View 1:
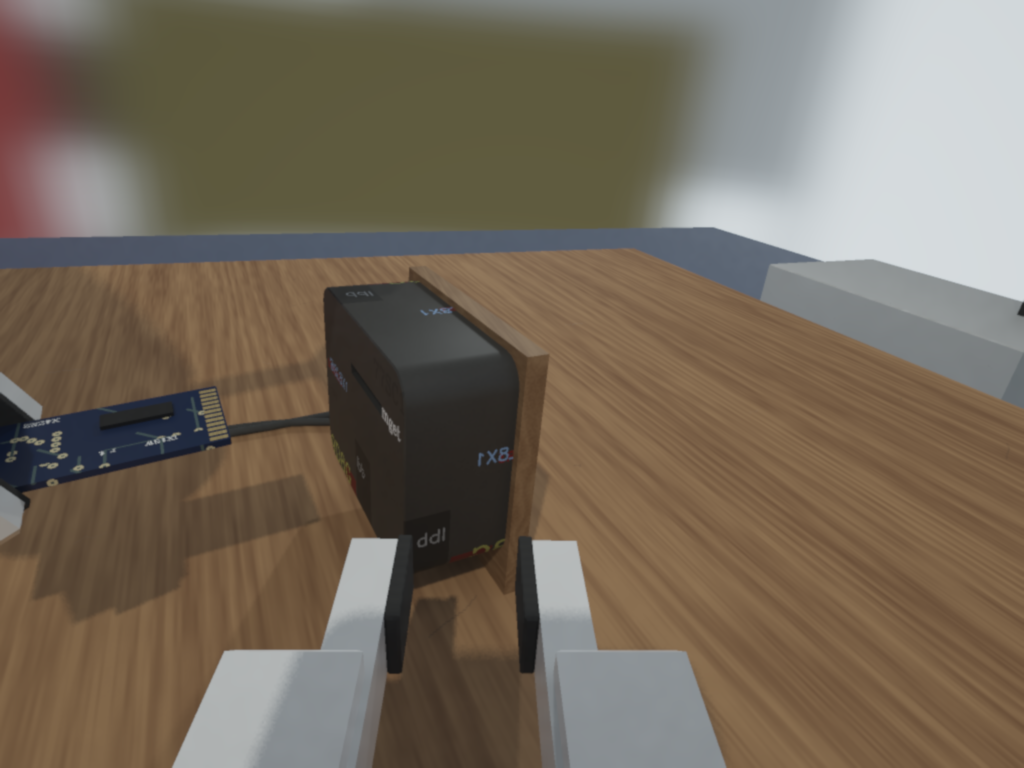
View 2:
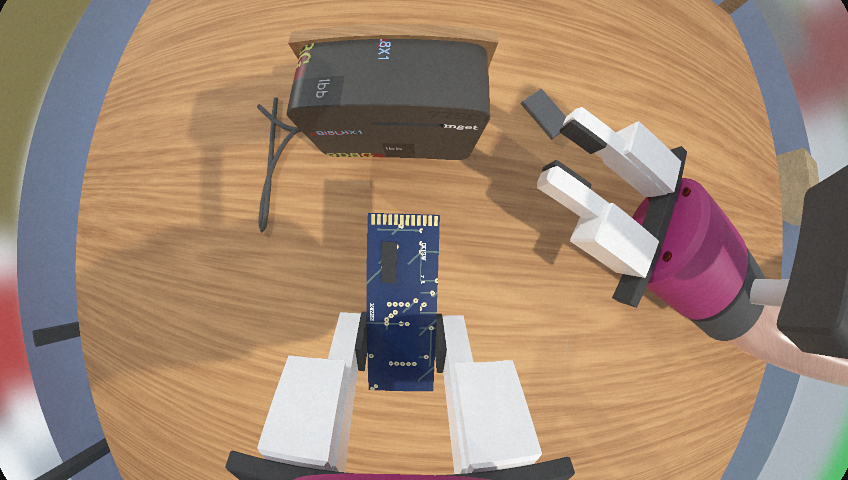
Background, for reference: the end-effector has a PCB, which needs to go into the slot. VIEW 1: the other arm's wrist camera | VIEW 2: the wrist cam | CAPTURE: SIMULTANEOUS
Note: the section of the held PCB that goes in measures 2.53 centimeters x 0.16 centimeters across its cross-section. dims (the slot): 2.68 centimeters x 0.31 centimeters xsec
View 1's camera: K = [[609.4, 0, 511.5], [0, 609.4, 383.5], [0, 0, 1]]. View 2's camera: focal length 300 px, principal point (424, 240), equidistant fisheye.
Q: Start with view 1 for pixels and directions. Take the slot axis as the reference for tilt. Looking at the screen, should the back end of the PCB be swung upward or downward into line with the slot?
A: upward

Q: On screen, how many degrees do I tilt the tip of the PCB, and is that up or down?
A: 4°, down

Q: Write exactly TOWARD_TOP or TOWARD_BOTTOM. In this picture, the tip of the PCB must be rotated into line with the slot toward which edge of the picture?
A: TOWARD_BOTTOM

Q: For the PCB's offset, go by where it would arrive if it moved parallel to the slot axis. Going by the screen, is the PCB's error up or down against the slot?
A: The error is down on the screen.

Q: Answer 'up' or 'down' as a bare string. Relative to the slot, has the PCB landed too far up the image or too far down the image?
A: down
